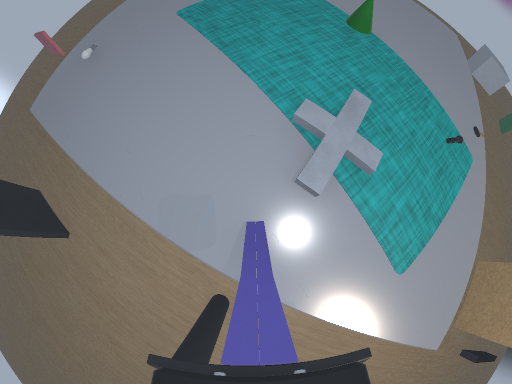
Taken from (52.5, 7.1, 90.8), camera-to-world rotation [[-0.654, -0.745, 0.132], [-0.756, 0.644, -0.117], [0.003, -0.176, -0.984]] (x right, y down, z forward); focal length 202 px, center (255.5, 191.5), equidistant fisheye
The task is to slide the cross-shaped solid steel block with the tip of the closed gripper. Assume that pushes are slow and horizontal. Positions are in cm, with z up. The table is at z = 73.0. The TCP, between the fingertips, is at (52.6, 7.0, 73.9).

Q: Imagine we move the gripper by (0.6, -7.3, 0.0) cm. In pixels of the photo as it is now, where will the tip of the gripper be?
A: (312, 165)

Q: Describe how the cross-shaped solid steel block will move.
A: It slides along with almost no turn.
